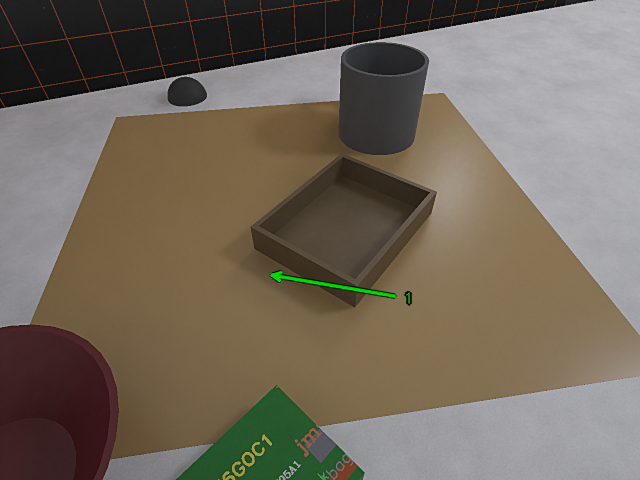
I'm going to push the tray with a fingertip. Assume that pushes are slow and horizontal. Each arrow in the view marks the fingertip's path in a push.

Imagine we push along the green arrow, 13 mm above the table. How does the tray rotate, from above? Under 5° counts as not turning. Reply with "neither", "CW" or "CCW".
CW
